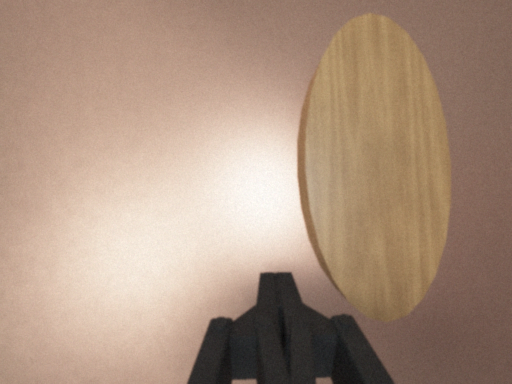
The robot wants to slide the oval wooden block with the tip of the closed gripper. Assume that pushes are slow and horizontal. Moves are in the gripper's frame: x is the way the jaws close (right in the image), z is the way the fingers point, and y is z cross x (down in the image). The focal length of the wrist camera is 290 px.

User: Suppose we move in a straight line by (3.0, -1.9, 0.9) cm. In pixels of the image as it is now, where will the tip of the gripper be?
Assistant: (342, 244)

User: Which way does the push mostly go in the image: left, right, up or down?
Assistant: right

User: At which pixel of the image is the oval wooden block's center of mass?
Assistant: (367, 168)

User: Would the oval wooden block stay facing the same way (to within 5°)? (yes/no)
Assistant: no
